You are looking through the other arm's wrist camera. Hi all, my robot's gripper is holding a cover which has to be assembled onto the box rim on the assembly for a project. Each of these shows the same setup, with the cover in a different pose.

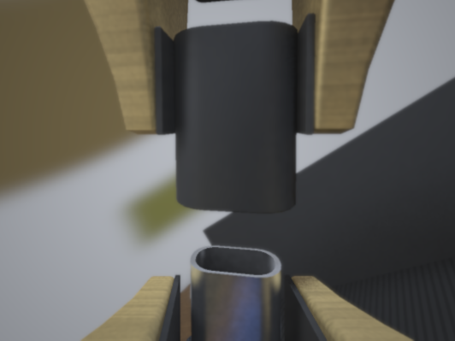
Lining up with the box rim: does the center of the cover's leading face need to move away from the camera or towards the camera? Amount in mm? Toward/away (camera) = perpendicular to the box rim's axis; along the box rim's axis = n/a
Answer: 0.0 mm
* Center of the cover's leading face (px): (234, 199)
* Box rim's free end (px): (234, 259)
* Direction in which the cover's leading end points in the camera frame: [0.01, 1.00, 0.05]
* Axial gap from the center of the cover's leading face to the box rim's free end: 11.4 mm

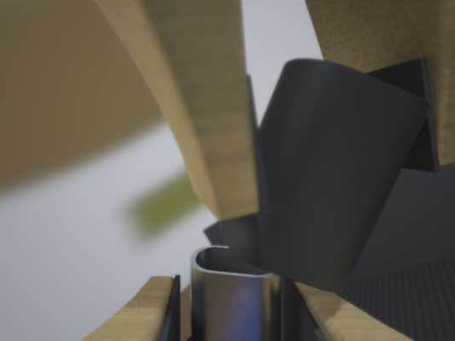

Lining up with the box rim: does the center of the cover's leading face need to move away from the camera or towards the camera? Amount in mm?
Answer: 3.4 mm away
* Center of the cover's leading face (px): (278, 252)
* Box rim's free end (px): (234, 259)
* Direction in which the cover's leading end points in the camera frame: [-0.36, 0.93, 0.09]
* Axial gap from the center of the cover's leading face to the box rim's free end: 4.0 mm

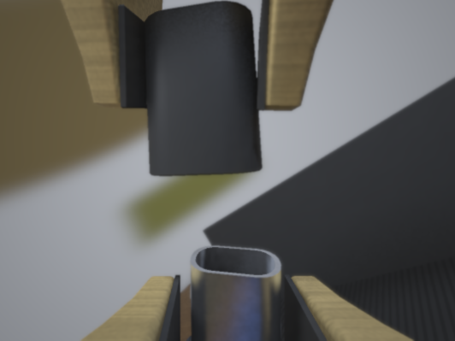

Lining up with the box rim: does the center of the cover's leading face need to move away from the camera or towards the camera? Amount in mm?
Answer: 1.8 mm towards
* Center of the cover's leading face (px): (205, 171)
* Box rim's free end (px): (234, 259)
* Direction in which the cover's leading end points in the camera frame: [0.05, 1.00, -0.06]
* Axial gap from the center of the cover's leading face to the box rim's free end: 16.2 mm
